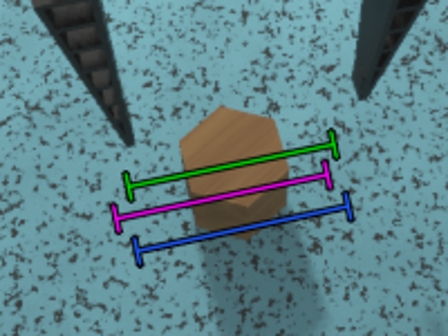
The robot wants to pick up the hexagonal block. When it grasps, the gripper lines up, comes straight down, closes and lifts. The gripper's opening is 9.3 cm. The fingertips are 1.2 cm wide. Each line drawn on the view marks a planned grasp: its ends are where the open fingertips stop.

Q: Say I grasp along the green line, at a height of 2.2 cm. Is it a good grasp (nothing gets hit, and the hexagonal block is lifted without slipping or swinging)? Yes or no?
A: Yes
